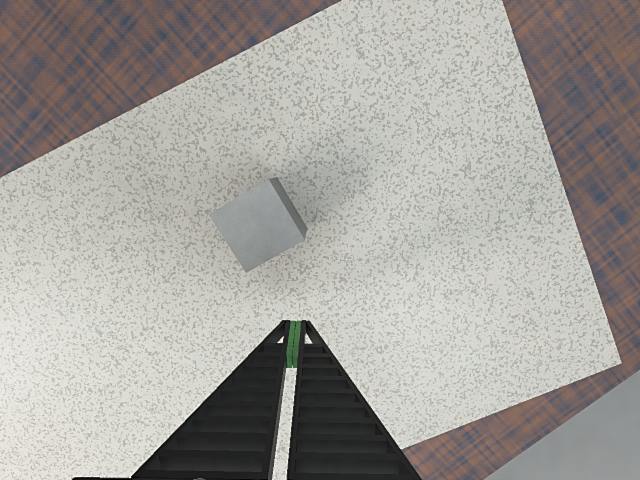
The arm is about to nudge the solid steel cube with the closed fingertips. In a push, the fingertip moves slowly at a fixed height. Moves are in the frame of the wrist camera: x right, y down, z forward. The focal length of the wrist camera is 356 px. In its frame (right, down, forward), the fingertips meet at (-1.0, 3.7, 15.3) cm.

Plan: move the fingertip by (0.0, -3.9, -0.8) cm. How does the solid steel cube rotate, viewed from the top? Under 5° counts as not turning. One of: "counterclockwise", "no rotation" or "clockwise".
counterclockwise

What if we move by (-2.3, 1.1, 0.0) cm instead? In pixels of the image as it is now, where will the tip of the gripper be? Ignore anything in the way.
(242, 351)

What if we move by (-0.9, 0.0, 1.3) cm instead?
(279, 319)

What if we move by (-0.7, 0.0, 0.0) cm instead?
(279, 325)

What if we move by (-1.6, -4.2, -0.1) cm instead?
(258, 228)
